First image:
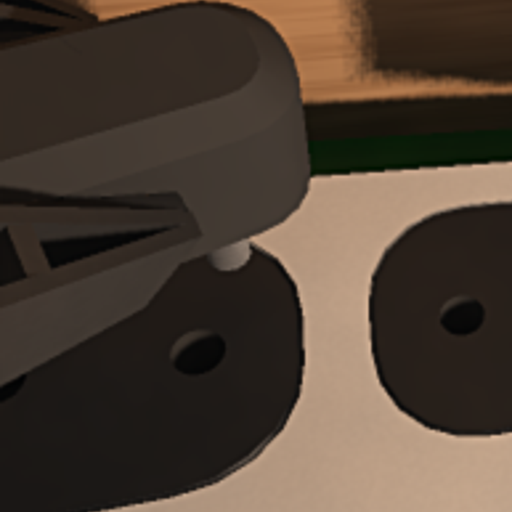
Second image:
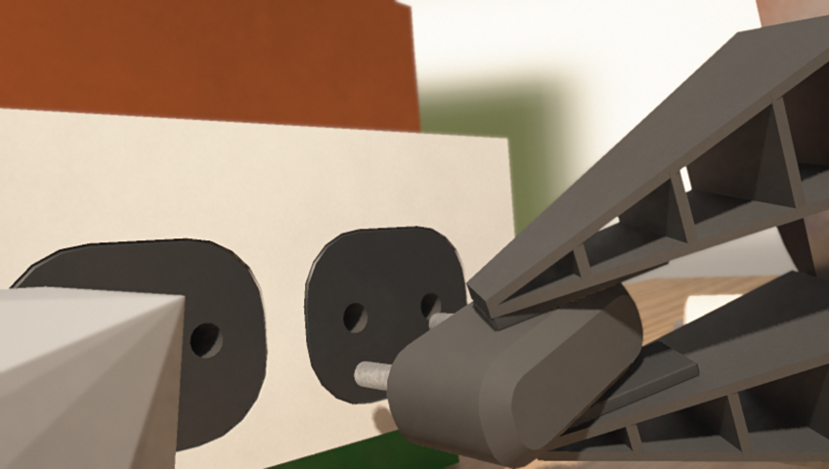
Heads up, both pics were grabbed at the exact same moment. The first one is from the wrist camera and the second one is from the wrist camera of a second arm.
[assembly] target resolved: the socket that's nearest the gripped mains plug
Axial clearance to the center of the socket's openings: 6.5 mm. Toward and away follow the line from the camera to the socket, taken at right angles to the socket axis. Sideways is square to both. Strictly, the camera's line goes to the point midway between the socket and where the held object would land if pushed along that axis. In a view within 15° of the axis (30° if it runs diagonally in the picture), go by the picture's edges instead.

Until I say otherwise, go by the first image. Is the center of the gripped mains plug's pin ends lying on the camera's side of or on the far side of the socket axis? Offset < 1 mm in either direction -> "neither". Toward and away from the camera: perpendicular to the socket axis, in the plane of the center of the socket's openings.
Far side
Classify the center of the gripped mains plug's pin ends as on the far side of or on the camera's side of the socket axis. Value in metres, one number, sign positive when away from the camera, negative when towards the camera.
0.0035
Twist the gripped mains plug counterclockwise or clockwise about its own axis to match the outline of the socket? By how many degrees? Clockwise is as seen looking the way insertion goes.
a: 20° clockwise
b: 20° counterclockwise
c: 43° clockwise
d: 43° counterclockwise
a
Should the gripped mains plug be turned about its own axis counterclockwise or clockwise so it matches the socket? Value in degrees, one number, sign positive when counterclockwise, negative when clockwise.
-20
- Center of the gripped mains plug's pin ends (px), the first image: [137, 289]
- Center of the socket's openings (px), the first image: [100, 365]
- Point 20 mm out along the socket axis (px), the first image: [52, 297]
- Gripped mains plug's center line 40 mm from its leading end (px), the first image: [44, 98]
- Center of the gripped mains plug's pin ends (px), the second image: [400, 347]
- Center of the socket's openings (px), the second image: [394, 311]
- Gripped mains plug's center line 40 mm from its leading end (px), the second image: [579, 366]
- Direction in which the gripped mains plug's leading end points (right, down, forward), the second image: [-0.65, 0.05, 0.76]
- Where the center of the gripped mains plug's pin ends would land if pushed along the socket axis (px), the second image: [379, 345]
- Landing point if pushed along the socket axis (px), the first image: [148, 311]
